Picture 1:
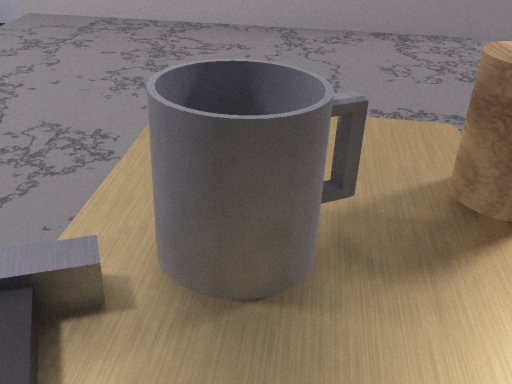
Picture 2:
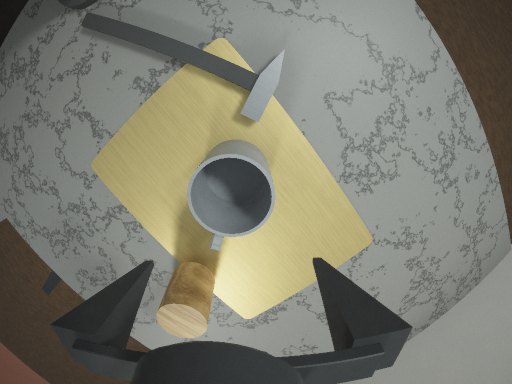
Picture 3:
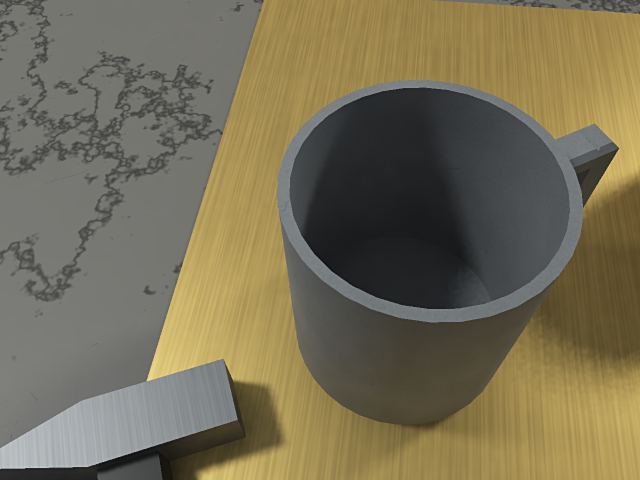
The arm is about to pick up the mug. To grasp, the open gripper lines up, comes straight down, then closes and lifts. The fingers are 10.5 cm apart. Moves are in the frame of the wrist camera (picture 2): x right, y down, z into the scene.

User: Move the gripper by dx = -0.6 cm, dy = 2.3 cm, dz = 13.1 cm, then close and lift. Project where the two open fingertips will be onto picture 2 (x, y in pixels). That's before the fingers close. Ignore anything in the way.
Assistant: [192, 252] and [282, 250]

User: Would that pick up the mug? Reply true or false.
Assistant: false

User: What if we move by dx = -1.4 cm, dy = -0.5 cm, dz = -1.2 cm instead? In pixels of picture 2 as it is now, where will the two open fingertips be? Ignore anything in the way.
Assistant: [126, 258] and [293, 257]

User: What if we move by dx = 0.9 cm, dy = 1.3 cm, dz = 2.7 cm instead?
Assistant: [178, 270] and [315, 267]

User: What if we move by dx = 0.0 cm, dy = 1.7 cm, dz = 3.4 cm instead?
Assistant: [170, 272] and [302, 270]

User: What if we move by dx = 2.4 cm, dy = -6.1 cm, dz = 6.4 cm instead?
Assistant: [204, 175] and [324, 172]

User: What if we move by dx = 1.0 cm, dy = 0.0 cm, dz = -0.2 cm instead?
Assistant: [166, 264] and [328, 259]

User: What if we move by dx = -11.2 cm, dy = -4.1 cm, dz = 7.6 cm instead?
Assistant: [85, 198] and [175, 195]

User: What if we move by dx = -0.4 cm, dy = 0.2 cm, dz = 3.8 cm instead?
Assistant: [166, 253] and [297, 250]

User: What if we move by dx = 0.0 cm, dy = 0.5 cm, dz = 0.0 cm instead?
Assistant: [153, 269] and [312, 266]
